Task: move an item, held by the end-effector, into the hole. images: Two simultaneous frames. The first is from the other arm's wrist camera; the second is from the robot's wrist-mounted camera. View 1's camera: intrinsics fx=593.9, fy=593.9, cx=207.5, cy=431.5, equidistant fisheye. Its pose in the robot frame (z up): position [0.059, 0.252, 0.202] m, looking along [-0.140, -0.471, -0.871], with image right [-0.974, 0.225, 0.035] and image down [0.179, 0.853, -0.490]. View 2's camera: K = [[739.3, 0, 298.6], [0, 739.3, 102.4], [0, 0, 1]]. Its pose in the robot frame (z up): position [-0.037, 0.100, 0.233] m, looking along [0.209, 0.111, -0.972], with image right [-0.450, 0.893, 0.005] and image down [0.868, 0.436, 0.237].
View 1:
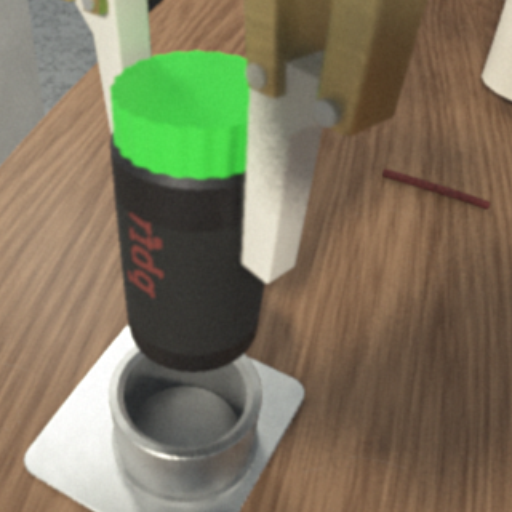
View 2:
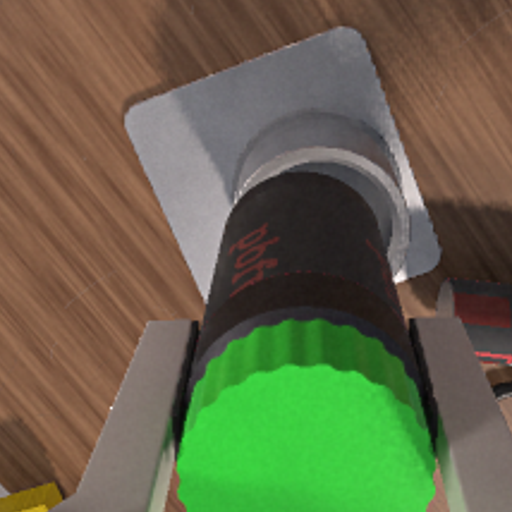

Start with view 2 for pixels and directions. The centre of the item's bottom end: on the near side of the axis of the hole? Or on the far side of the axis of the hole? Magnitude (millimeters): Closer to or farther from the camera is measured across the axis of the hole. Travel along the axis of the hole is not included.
near side, 7.7 mm
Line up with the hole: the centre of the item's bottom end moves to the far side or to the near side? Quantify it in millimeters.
far side, 7.7 mm
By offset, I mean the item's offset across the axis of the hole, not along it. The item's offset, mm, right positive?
-5.1 mm
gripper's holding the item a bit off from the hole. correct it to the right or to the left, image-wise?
to the right
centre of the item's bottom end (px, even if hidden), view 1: (193, 323)
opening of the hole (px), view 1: (185, 389)
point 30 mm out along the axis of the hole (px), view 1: (185, 332)
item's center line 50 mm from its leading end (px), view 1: (196, 195)
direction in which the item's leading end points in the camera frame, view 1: [-0.03, 0.49, 0.87]
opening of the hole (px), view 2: (320, 232)
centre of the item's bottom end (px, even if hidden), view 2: (301, 243)
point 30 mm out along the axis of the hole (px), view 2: (324, 282)
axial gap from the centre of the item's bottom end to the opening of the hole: 23.3 mm
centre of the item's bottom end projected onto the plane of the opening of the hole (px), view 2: (301, 208)
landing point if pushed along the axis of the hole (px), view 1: (192, 367)
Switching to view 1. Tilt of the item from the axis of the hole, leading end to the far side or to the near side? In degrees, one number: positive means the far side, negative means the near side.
0
